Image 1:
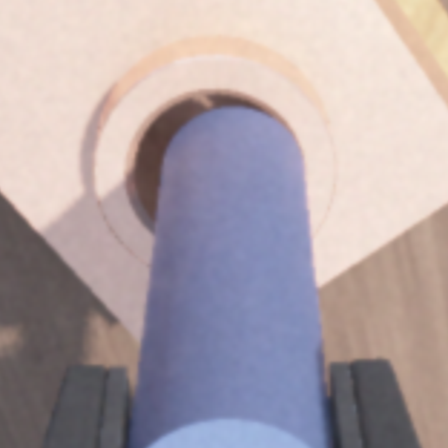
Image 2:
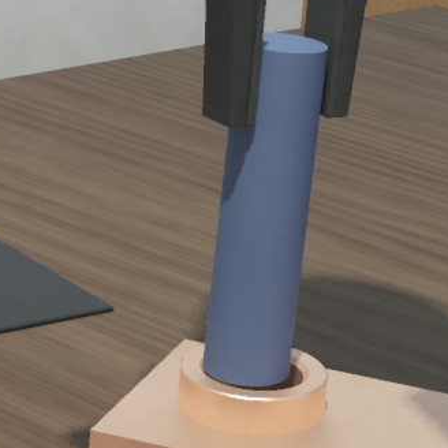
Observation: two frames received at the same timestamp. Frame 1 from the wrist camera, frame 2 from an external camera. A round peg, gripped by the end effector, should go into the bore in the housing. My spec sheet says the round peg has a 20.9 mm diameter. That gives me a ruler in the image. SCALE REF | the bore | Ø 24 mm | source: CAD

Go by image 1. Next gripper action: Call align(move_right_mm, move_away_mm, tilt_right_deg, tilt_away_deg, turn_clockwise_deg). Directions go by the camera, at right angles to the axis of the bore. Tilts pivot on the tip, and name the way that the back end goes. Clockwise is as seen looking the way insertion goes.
align(-2.7, 0.1, 1, 0, 0)
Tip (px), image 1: (233, 176)
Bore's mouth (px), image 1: (215, 176)
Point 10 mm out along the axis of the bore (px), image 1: (215, 205)
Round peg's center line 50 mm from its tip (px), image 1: (231, 349)
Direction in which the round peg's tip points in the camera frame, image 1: [0.00, -0.56, 0.83]
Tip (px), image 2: (245, 368)
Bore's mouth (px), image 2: (254, 368)
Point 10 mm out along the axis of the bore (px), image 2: (258, 329)
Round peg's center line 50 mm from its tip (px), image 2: (268, 169)
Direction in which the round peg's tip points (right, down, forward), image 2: [-0.12, 0.97, 0.22]
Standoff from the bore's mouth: 0.3 mm
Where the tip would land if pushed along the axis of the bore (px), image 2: (245, 370)
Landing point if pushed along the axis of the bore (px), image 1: (233, 175)
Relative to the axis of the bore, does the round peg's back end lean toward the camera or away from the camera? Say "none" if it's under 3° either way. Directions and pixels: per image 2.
none
